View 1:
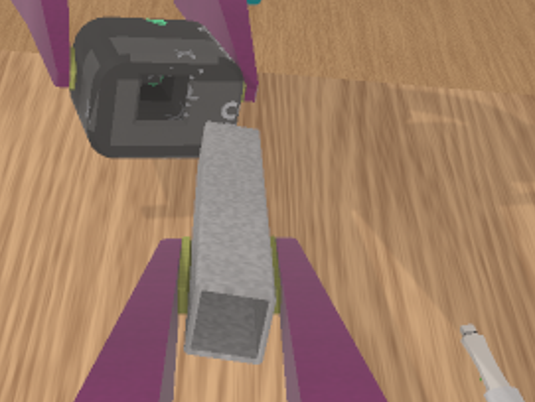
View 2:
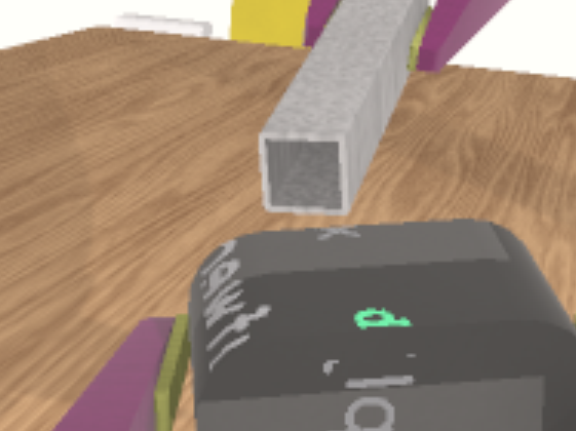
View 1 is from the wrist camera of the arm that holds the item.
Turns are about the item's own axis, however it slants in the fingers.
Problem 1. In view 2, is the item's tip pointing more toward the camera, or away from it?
Toward

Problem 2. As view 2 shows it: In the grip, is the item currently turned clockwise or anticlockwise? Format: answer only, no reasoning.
Anticlockwise

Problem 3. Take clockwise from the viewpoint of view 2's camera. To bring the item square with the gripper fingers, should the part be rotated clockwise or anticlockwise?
Clockwise

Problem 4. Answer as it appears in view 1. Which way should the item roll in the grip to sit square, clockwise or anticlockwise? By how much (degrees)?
10° anticlockwise

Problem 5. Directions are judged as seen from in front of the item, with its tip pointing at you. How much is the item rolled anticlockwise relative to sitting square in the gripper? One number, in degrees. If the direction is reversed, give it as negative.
10
